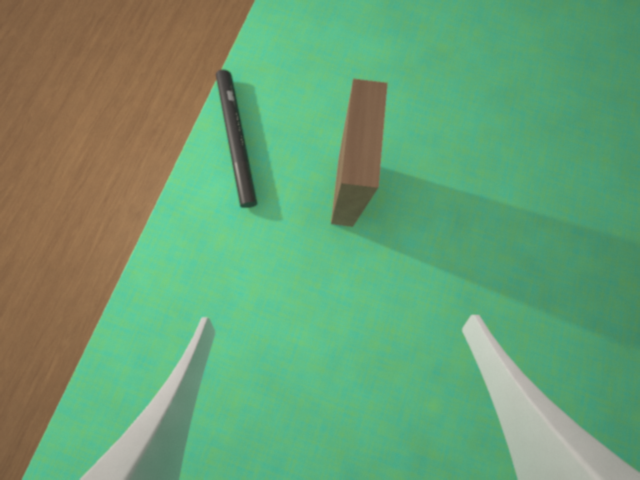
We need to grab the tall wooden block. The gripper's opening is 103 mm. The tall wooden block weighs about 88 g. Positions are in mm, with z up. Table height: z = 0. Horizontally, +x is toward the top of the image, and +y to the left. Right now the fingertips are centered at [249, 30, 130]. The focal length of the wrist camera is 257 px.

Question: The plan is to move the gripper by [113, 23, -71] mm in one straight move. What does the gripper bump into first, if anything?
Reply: The tall wooden block

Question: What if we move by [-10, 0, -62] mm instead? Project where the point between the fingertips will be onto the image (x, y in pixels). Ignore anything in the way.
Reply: [331, 324]

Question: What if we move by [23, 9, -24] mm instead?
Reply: [318, 268]

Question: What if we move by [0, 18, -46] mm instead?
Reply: [302, 311]

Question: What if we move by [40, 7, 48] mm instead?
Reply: [329, 183]

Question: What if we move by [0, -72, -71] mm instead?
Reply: [435, 307]

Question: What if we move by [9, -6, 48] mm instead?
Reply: [386, 313]

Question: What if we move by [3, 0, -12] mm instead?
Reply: [338, 312]

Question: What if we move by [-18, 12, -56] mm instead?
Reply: [313, 340]
